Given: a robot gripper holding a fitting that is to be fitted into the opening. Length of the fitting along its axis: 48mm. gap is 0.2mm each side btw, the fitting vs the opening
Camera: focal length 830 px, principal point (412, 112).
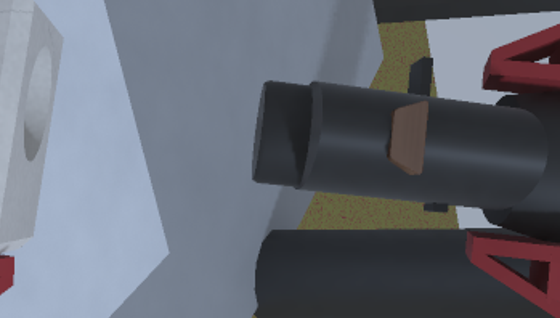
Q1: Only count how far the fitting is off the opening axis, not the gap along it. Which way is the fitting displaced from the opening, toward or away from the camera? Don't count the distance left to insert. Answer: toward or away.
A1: away
